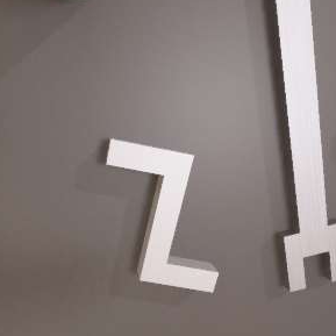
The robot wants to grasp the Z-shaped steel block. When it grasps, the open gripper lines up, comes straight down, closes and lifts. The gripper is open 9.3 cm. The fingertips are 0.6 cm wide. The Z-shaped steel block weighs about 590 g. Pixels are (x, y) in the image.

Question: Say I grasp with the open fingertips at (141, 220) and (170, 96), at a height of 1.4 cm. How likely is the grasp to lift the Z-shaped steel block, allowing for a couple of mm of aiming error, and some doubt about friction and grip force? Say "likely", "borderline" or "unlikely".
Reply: borderline
